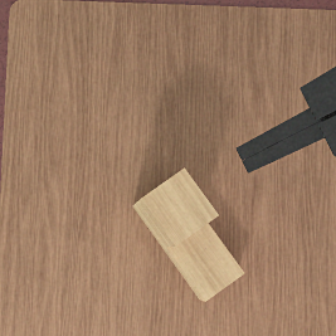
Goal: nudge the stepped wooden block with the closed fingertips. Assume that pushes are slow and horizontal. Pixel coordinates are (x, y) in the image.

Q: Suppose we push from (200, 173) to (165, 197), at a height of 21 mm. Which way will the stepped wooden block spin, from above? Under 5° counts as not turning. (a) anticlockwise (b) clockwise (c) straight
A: a
